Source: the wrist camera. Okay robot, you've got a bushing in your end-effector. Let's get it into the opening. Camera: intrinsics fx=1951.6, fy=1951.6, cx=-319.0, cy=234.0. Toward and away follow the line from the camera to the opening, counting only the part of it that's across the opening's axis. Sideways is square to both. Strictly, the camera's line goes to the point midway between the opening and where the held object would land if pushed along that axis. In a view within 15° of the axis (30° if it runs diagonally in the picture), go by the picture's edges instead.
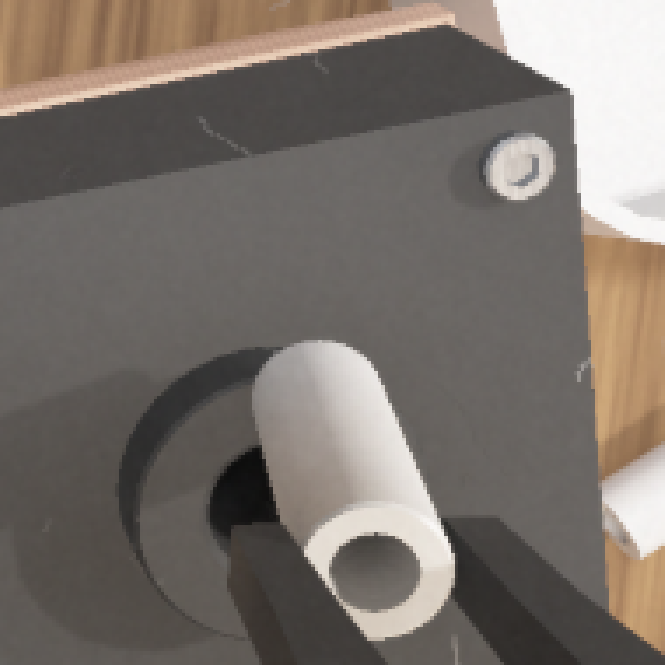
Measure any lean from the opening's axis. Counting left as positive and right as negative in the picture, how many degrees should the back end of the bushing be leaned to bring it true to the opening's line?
-9°

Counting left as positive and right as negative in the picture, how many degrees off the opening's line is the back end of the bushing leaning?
9°

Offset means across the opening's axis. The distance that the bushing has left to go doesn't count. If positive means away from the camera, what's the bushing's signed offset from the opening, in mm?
-8.5 mm

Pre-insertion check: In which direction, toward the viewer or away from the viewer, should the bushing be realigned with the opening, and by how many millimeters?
Away from the viewer, 8.5 mm

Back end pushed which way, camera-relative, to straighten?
Away from the camera.

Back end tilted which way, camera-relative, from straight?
Toward the camera.

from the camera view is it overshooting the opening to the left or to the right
to the right
